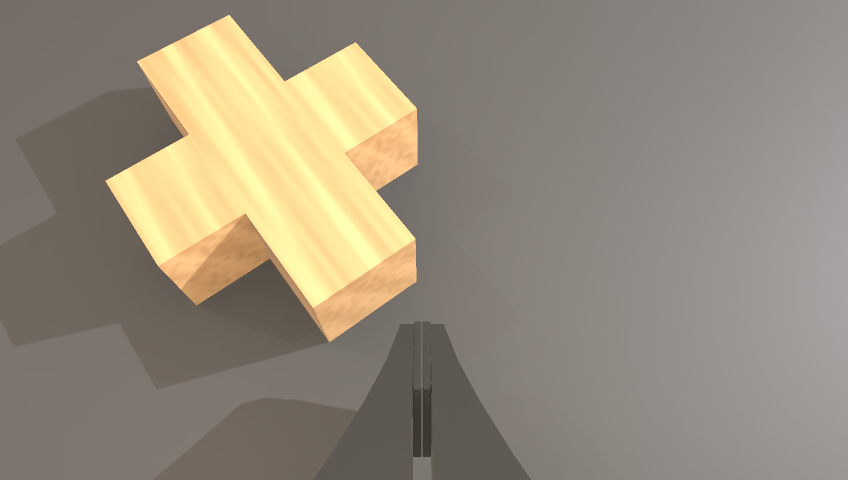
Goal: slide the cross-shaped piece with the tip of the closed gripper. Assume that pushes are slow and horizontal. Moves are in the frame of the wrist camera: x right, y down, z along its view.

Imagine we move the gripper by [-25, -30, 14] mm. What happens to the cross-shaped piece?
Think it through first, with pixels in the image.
The push goes from [422, 354] to [310, 208].
In the image, it goes mostly up.
The center of mass is at [277, 171]. Projected to the push's height, it's at [273, 162].
The push's line passes through the center of mass.
Pushing up, through the center of mass, slides it with almost no turn.
Answer: It slides along with almost no turn.
